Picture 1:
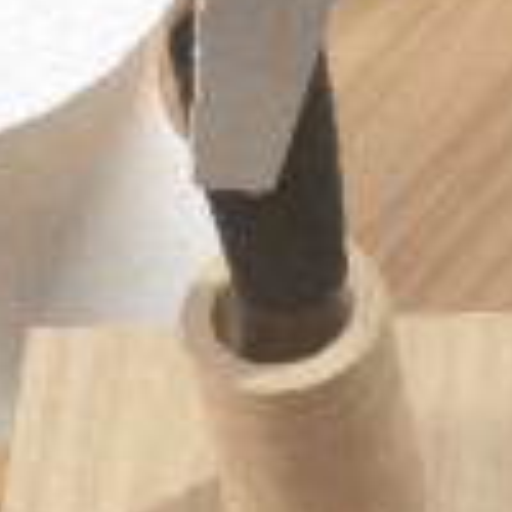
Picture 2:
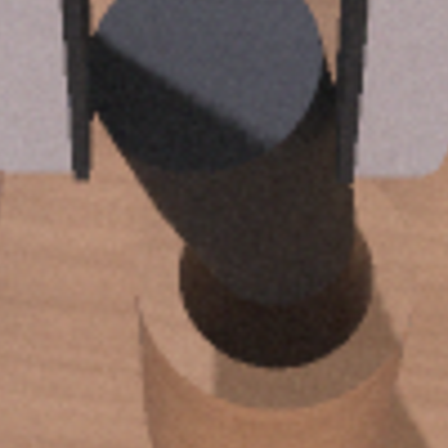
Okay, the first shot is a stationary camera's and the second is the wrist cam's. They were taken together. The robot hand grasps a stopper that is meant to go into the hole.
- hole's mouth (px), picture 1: (282, 308)
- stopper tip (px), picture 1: (291, 275)
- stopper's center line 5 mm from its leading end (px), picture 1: (282, 231)
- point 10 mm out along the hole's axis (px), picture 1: (265, 237)
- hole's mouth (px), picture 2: (276, 275)
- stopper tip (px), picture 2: (278, 230)
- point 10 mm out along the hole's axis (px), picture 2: (280, 221)
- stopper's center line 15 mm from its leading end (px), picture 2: (239, 142)
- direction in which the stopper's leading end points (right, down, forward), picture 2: [0.16, 0.39, 0.91]
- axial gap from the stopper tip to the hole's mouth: 5 mm
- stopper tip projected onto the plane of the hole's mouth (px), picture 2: (277, 254)
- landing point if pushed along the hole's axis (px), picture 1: (298, 307)

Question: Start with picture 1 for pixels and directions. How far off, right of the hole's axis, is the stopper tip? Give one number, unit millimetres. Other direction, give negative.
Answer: 1

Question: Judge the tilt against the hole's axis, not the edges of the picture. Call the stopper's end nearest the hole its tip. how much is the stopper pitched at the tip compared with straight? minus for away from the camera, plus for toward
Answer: +10°

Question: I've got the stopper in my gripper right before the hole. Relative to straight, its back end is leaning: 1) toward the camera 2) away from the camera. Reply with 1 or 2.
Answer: 2

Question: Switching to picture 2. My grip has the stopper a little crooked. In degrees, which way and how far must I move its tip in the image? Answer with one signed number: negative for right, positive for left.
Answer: 10°

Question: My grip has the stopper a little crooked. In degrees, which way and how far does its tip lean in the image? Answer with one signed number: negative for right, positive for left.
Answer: -10°
